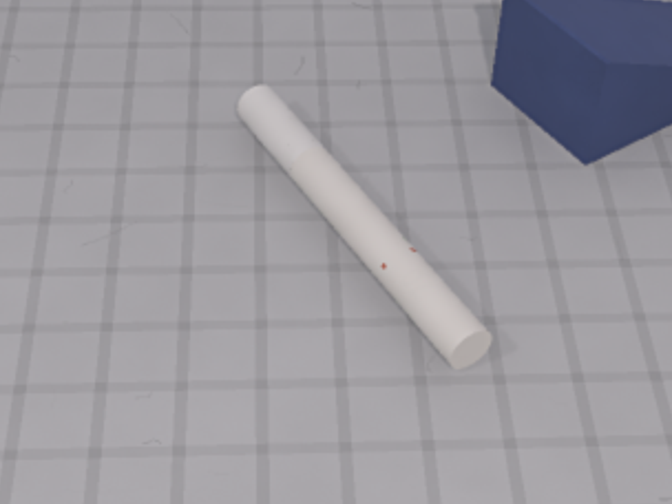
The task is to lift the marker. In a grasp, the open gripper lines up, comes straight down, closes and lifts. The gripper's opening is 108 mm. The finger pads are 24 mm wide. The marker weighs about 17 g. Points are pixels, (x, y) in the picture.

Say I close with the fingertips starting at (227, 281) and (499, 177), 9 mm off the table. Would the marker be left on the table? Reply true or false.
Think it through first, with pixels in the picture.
Way in: clear.
The fingers overlap it by 7 mm from their tips.
Width at the pads: 16 mm
Once gripped, the pads press on it about 5° from head-on.
Weight: about 17 g
Center of mass: (353, 215), 8 mm horizontally from the middle of where it's gripped
The pads can hold that.
Answer: false
